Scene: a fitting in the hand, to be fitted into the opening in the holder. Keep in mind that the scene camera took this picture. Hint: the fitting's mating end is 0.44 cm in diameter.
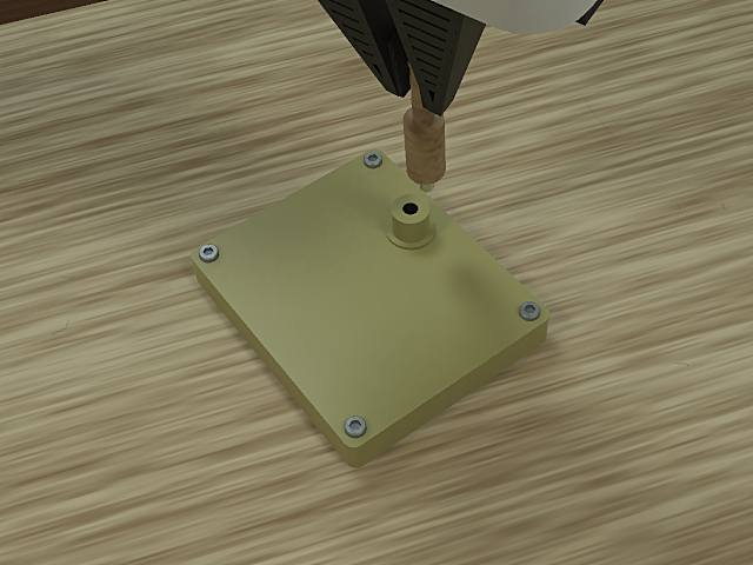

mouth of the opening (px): [410, 208]
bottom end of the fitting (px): [427, 187]
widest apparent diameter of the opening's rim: 14 px
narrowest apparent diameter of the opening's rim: 11 px
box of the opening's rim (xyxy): [403, 203, 417, 214]
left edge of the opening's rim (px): [403, 208]
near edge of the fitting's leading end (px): [427, 192]
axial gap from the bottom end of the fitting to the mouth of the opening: 15.0 mm
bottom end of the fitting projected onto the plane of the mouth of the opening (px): [427, 218]
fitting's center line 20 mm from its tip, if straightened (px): [426, 142]
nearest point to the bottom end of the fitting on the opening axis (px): [409, 177]

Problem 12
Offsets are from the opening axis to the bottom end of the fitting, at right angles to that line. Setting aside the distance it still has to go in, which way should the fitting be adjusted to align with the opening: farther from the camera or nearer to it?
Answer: Farther

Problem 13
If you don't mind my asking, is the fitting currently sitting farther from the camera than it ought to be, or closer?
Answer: closer

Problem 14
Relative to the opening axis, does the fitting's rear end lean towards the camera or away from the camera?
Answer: towards

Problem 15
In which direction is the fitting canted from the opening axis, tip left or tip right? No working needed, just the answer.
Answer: right

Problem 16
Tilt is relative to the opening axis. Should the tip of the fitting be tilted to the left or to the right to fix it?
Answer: The tip should be tilted to the left.
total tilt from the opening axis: 3°
